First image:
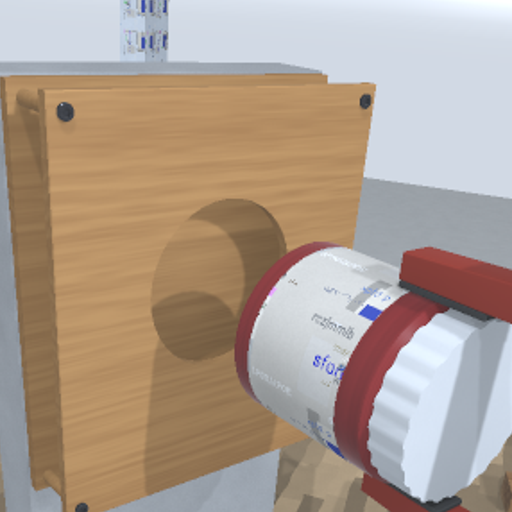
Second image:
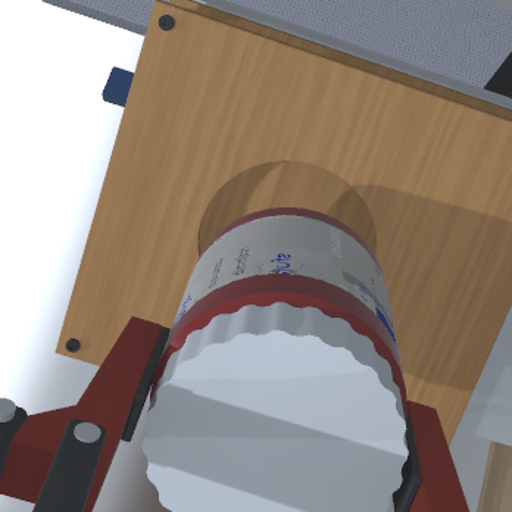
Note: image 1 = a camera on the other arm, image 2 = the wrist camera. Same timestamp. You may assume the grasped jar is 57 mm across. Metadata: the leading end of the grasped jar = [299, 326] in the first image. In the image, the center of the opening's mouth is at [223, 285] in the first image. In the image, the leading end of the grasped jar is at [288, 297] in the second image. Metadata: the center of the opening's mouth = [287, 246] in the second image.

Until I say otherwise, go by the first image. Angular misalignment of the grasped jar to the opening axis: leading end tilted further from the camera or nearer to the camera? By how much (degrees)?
0.1 degrees further

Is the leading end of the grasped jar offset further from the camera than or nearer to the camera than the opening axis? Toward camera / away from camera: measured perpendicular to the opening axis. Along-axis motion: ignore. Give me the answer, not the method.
further

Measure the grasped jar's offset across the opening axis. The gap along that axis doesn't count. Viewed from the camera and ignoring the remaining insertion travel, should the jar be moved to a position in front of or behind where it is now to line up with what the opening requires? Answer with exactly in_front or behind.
in_front

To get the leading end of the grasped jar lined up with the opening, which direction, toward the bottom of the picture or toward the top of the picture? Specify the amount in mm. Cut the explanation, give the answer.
0.5 mm up

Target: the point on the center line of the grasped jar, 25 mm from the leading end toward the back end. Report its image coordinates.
[353, 354]

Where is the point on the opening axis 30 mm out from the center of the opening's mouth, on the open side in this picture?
[277, 313]

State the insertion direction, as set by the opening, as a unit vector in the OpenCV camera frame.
[-0.61, -0.44, 0.66]

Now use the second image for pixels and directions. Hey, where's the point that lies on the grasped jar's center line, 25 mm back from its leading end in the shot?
[284, 340]

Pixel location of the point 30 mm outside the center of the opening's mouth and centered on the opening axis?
[283, 285]

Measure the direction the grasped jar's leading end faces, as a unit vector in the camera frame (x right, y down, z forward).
[0.00, -0.26, 0.97]

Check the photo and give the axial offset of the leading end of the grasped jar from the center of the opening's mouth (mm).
40.0

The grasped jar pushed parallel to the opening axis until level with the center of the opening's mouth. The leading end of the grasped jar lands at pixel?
[292, 244]

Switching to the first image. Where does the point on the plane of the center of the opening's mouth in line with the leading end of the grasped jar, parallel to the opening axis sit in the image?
[225, 288]
